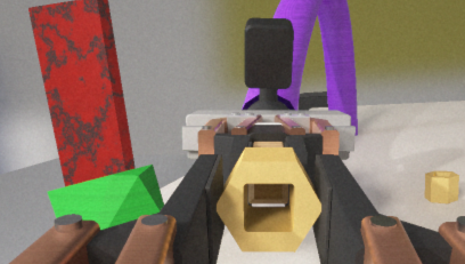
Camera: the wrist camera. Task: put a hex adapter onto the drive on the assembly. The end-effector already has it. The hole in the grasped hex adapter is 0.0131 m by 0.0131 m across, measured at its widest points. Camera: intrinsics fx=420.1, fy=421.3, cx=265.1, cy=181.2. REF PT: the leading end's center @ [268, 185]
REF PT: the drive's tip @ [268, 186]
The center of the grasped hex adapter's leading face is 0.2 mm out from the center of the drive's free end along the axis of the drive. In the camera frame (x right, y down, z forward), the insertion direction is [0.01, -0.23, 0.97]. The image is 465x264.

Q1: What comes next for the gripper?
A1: It's lined up and straight, so push it straight on.
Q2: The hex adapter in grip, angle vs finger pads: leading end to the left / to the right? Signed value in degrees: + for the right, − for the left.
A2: 0
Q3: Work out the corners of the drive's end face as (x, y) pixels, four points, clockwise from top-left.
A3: [251, 169], [285, 169], [284, 202], [251, 202]
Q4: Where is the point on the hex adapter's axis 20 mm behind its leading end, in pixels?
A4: [268, 204]
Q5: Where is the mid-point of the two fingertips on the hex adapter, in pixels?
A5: [268, 191]
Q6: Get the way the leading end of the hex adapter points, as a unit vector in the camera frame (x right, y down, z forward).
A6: [0.01, -0.24, 0.97]
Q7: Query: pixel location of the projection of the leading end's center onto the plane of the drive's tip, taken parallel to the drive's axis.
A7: [268, 185]
